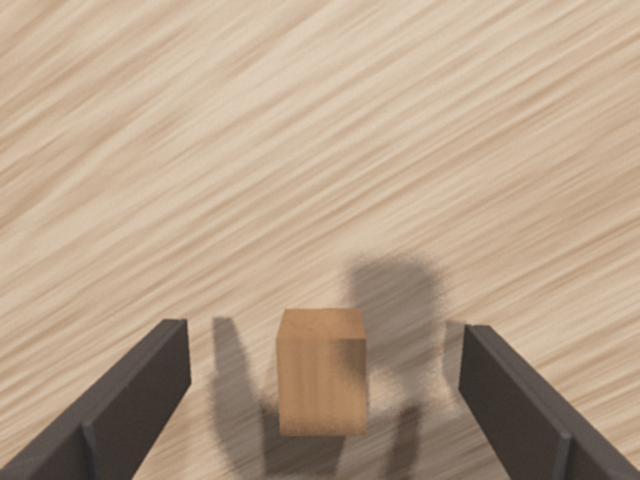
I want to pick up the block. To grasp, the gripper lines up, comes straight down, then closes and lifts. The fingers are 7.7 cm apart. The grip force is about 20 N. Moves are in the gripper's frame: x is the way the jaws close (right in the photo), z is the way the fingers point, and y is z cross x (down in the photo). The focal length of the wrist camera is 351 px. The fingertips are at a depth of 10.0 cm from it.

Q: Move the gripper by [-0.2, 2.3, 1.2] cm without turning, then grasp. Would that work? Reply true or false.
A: true

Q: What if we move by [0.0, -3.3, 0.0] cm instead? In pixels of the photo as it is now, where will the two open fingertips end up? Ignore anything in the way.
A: [182, 240] and [472, 244]

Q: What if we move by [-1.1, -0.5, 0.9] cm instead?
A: [166, 320] and [415, 324]
